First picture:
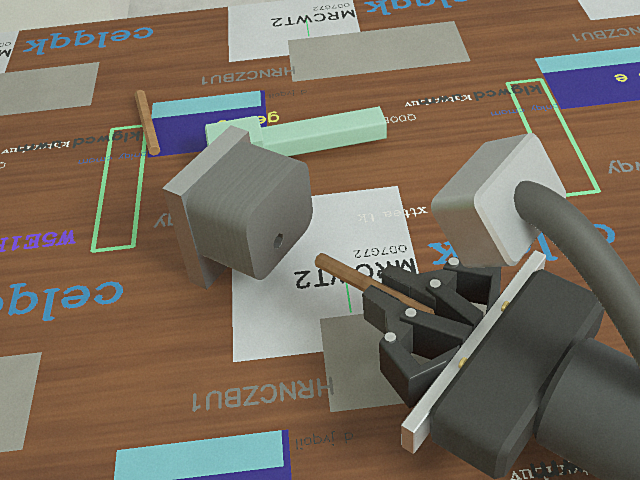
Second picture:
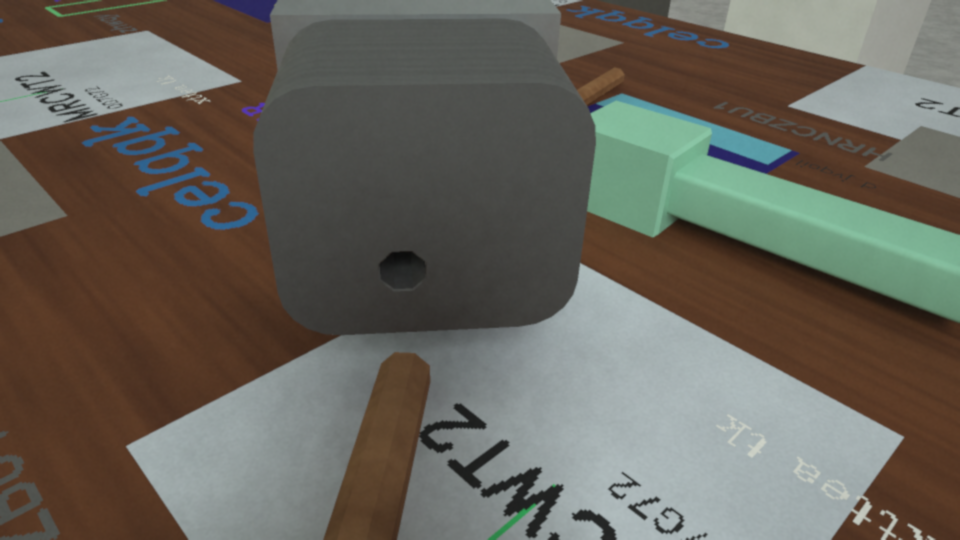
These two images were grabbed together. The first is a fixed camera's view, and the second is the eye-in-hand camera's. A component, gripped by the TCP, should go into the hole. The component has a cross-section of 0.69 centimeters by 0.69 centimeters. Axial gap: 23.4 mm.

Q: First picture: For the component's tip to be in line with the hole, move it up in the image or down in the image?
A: Up
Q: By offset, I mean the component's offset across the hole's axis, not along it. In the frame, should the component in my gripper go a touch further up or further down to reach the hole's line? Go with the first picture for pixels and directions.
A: up
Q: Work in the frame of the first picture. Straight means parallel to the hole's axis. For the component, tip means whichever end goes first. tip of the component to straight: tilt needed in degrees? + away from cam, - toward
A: -11°
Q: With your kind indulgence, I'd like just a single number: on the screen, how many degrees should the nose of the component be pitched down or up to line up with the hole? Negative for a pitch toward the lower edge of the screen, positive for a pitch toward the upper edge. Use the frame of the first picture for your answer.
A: -4°
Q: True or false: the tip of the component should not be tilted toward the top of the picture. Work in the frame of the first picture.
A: True
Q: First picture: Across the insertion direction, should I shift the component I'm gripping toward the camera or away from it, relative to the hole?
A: I should shift it toward the camera.
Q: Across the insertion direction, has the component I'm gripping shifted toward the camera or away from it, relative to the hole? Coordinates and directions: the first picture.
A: It has shifted away from the camera.
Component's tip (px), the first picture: (319, 259)
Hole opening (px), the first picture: (278, 241)
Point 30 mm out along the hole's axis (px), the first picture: (331, 262)
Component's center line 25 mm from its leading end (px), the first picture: (358, 280)
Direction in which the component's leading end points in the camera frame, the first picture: [-0.72, -0.36, 0.59]
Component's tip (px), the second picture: (406, 371)
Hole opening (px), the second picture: (402, 271)
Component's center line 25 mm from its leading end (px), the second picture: (369, 507)
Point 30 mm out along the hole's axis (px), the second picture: (407, 399)
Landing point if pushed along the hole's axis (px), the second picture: (403, 276)
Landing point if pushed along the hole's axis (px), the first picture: (278, 242)
